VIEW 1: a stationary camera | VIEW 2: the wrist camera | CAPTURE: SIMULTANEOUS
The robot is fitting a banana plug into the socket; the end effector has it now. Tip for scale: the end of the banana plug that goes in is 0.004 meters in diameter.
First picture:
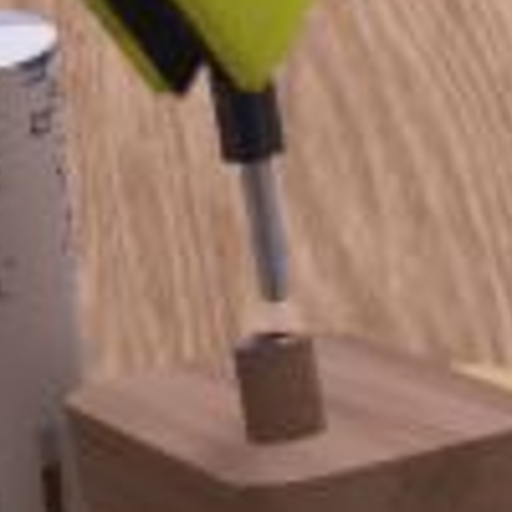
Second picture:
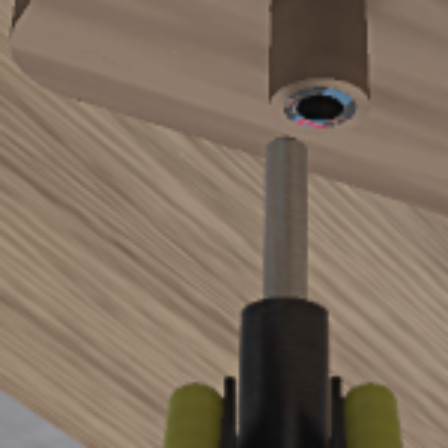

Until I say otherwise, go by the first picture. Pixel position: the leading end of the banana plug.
[277, 299]
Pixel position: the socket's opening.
[270, 337]
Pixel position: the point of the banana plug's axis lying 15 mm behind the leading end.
[257, 179]
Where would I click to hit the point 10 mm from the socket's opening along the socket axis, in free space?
[257, 258]
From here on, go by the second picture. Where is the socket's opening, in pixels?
[319, 107]
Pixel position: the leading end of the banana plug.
[286, 144]
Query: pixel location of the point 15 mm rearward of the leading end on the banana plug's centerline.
[284, 285]
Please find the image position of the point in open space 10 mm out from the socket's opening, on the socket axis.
[321, 195]
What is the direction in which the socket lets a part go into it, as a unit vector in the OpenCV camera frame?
[0.00, -0.90, 0.44]
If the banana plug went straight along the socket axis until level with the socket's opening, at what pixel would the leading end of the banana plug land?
[286, 99]
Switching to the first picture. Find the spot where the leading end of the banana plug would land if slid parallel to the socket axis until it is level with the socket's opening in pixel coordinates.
[284, 339]
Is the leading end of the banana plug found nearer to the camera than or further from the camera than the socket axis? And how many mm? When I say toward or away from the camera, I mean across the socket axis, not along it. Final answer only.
3.2 mm nearer
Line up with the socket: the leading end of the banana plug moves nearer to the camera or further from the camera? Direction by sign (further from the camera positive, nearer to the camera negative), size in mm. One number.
3.2
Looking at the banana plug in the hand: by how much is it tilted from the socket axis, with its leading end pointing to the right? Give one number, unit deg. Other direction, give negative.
0
